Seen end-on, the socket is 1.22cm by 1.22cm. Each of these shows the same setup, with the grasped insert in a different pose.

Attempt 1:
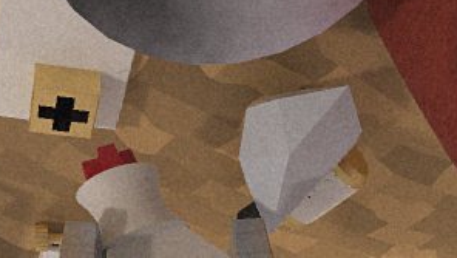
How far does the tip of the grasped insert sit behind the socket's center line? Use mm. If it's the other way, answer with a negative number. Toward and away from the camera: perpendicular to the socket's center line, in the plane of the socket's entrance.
2

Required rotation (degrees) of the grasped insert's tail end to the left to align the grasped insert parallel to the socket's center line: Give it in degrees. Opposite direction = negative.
16

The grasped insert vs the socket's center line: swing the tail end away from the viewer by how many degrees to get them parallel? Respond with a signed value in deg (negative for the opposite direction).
-2

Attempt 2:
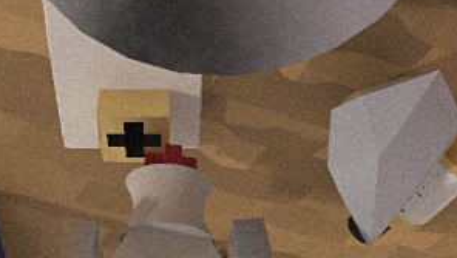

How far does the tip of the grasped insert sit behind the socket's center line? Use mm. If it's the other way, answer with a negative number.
6

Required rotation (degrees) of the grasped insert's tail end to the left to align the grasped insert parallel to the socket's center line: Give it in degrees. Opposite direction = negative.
-3

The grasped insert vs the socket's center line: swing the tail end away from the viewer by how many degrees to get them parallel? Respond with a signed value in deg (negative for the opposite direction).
0

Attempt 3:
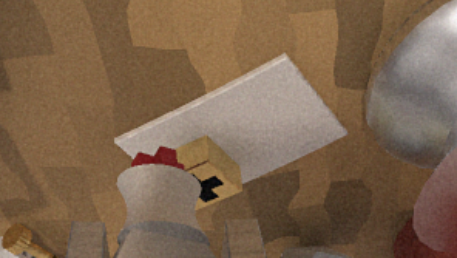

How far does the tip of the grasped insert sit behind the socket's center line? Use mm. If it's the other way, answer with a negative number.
-13

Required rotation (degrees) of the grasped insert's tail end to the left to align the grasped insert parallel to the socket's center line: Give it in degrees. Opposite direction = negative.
4

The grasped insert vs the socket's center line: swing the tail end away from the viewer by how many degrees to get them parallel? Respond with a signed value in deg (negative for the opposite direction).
3

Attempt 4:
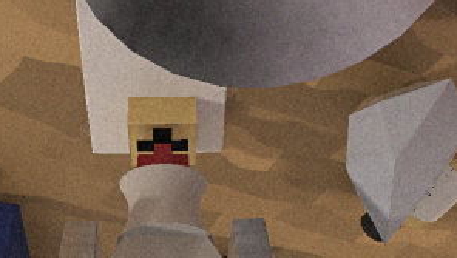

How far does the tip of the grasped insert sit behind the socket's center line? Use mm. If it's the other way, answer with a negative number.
0

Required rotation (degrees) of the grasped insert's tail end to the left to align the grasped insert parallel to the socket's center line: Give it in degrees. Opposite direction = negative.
0

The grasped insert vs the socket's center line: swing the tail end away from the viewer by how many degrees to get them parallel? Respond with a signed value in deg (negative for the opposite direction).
0
